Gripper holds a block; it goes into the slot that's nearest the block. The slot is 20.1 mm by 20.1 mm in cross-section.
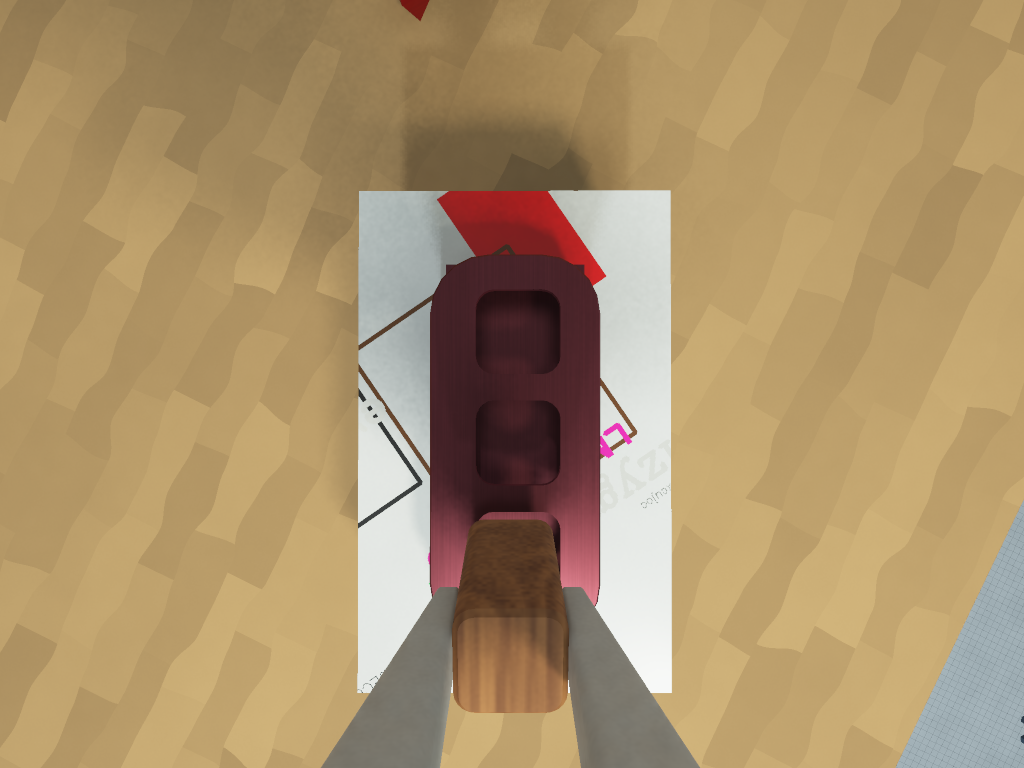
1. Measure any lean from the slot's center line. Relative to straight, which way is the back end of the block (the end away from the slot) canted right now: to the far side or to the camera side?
Far side
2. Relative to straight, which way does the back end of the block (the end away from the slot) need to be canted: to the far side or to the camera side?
Camera side
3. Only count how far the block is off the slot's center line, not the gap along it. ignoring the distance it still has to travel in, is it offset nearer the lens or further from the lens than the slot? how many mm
nearer the lens, 2.3 mm
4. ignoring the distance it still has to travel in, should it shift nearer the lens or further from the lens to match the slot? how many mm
further from the lens, 2.3 mm
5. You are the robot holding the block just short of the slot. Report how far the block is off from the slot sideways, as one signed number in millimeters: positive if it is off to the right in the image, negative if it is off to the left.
-1.7 mm
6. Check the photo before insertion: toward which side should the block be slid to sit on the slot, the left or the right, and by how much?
The right, 1.7 mm
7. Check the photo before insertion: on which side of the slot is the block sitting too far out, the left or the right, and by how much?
The left, 1.7 mm
